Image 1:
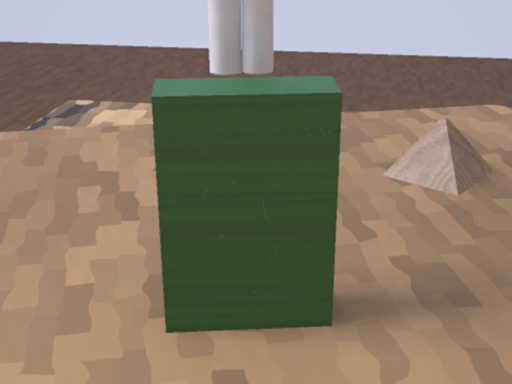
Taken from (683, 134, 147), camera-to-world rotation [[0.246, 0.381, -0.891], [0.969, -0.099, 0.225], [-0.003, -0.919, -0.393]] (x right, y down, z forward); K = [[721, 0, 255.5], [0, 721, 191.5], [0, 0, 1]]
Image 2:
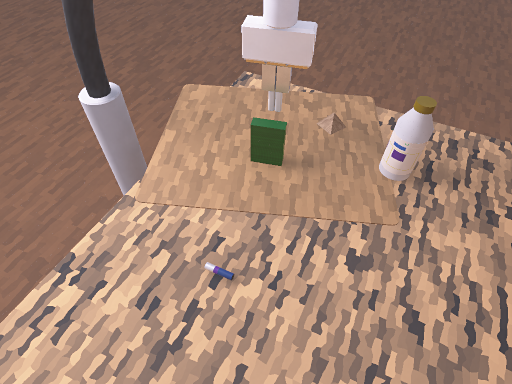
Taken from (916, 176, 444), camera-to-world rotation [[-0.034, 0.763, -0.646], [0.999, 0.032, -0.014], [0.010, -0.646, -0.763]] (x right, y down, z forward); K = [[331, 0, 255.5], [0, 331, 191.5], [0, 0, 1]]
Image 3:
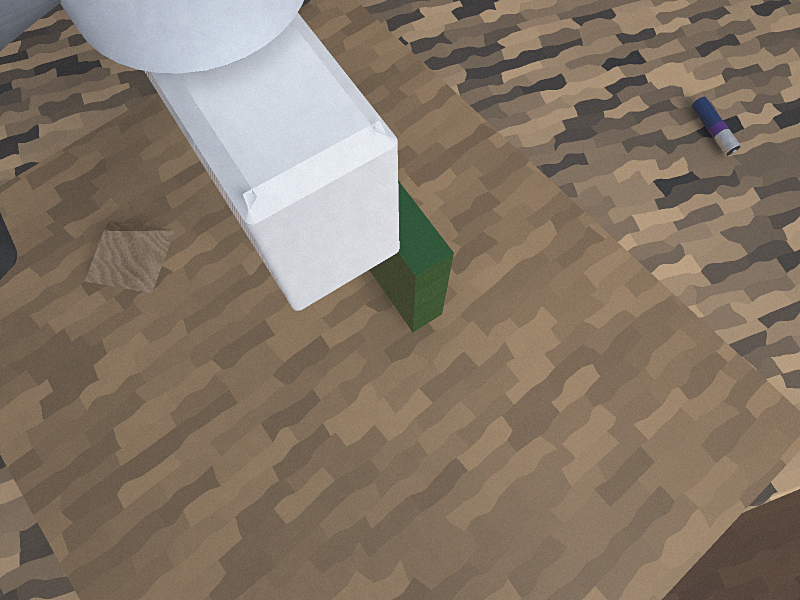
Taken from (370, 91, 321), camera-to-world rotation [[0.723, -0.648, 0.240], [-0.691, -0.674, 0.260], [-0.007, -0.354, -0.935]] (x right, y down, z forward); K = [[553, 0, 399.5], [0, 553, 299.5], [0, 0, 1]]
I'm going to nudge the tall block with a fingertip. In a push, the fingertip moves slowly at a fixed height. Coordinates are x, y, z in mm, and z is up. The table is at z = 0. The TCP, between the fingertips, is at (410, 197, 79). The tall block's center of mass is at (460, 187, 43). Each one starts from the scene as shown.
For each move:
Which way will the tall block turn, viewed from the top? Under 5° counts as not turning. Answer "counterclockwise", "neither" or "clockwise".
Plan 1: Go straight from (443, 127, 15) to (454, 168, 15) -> neither
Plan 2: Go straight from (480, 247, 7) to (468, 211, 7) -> neither
